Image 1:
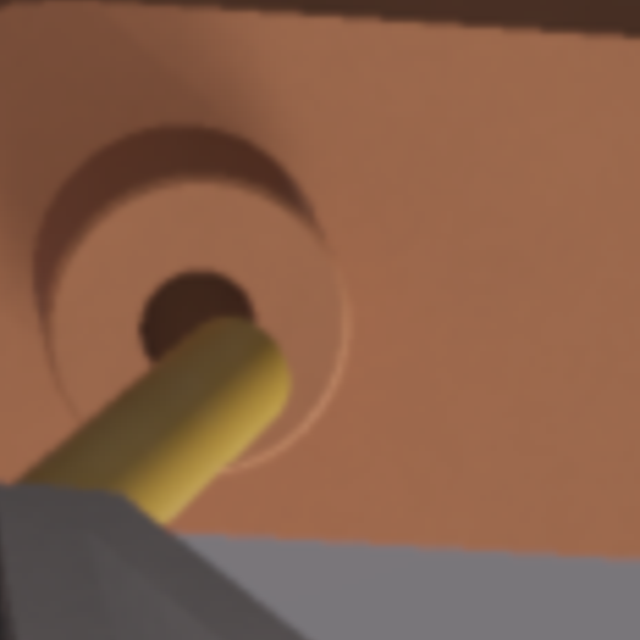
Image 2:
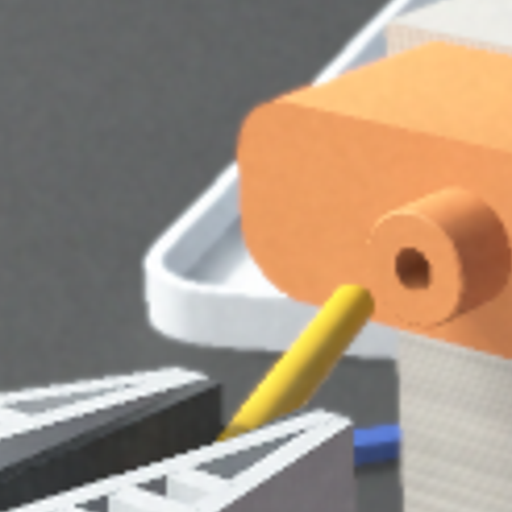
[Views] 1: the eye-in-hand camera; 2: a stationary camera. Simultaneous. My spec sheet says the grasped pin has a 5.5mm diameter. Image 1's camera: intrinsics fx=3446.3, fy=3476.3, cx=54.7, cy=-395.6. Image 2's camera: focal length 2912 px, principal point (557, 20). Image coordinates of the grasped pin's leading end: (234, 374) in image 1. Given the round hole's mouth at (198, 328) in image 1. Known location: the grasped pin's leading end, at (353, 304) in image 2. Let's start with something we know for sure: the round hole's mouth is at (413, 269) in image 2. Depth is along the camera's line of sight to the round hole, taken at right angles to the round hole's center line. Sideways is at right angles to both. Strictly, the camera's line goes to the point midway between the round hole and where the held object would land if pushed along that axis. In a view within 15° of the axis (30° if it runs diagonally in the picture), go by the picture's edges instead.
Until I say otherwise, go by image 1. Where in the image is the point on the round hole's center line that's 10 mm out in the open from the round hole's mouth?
(219, 392)

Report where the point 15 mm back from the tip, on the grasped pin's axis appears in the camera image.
(125, 471)

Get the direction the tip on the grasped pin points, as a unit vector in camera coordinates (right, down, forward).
[0.36, -0.07, 0.93]

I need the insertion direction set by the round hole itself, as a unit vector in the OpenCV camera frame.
[-0.06, -0.10, 0.99]

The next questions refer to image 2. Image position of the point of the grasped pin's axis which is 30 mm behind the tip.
(281, 397)

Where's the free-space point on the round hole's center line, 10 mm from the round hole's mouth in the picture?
(361, 294)

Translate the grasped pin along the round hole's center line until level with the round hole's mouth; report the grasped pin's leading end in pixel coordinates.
(410, 278)

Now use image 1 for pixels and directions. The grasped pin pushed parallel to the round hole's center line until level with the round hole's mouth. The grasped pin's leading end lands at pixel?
(210, 305)

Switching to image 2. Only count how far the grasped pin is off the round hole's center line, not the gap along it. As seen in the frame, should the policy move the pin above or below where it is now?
Above

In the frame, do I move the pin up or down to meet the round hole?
up

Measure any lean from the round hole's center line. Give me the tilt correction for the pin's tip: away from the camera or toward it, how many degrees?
Toward the camera, 22°

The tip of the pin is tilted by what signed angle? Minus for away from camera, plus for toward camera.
-22°

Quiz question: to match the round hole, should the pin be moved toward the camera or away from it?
Toward it

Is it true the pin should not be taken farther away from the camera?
Yes

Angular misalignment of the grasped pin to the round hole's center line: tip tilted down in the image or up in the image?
Up

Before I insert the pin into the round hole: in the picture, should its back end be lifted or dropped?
Lifted
